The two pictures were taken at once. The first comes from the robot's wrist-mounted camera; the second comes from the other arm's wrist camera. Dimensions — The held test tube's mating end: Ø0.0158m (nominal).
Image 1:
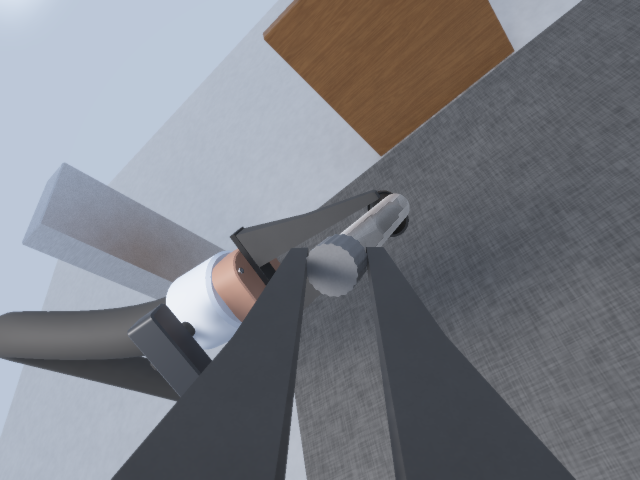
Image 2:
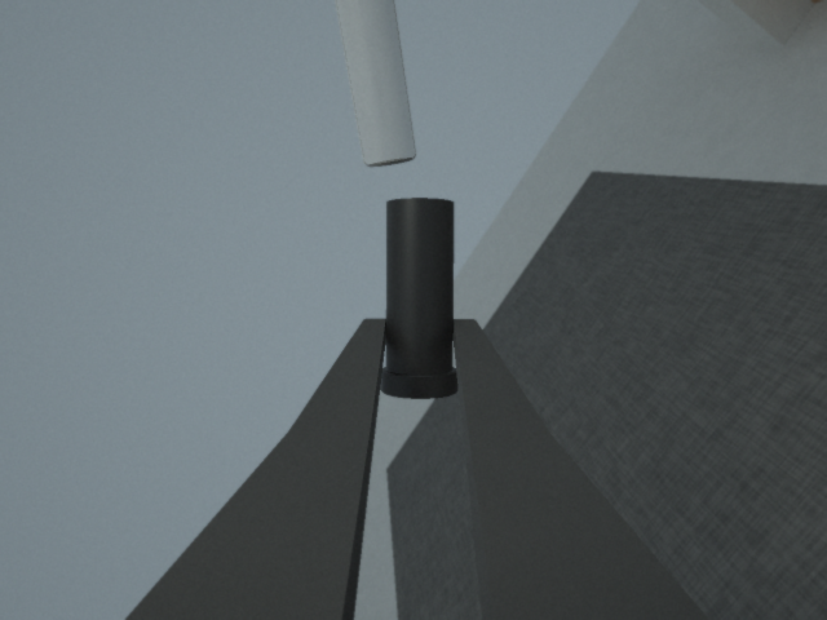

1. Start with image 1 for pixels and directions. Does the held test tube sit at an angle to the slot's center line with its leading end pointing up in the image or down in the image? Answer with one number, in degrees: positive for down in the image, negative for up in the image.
-3

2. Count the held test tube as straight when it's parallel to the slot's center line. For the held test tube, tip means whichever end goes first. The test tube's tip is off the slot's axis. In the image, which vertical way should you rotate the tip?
Down

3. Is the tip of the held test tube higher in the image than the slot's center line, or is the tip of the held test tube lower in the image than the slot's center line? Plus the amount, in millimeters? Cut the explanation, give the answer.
Higher, 10.7 mm

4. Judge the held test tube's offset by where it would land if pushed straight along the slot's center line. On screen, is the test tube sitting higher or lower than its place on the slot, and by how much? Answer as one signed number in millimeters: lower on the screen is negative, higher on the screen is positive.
+10.7 mm

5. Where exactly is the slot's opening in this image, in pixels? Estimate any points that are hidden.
[392, 221]

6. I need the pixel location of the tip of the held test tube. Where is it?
[395, 207]

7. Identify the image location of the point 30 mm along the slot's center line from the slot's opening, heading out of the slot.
[399, 232]

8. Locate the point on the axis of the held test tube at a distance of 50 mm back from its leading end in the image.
[372, 229]

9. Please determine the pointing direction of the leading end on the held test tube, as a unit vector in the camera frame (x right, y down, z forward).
[0.37, -0.28, 0.89]

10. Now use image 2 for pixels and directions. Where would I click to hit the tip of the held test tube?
[390, 162]

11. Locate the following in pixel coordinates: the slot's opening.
[420, 202]

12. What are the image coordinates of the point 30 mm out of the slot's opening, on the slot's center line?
[420, 95]

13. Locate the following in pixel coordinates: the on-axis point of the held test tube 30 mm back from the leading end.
[373, 52]

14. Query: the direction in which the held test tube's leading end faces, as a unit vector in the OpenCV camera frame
[0.15, 0.92, 0.36]

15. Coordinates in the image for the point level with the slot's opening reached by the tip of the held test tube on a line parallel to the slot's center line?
[390, 205]

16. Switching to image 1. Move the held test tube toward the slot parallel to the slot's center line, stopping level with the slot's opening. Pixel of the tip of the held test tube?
[393, 203]
